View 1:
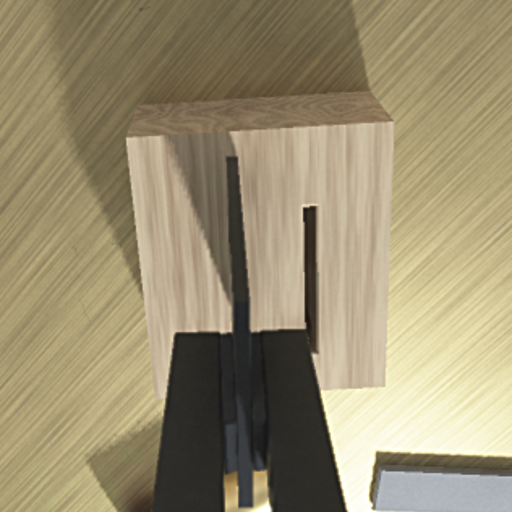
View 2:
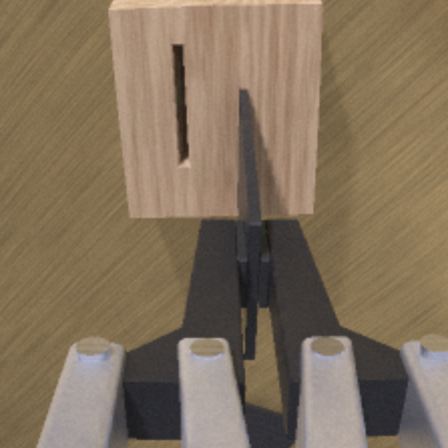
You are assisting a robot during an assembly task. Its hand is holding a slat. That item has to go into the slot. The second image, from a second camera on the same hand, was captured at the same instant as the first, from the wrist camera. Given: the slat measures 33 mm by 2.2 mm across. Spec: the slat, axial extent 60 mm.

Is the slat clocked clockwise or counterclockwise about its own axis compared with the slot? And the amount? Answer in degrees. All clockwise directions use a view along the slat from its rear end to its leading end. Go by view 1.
Clockwise, 2°
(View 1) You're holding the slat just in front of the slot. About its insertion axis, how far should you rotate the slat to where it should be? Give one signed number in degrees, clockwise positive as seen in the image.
-2°
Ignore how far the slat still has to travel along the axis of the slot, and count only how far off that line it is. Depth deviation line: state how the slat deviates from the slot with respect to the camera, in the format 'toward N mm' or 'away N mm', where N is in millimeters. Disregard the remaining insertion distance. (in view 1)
toward 13 mm
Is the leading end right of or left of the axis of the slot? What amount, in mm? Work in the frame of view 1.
Left, 14 mm
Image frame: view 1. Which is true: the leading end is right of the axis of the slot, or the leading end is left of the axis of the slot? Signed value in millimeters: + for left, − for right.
14
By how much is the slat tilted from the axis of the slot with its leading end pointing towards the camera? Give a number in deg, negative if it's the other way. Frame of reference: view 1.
0
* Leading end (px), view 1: (234, 235)
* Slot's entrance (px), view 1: (310, 282)
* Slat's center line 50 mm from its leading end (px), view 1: (241, 370)
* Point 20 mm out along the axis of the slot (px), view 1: (322, 330)
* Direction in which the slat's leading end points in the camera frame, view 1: [0.00, -0.43, 0.90]
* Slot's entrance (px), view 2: (181, 108)
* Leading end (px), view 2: (242, 147)
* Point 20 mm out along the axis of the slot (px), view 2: (177, 144)
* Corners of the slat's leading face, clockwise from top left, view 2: (239, 88), (248, 88), (245, 201), (237, 201)
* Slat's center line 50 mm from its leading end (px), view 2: (250, 264)
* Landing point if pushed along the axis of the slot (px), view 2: (242, 147)
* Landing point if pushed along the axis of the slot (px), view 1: (234, 235)
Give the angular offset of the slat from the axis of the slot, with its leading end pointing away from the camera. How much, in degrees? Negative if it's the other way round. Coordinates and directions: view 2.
0
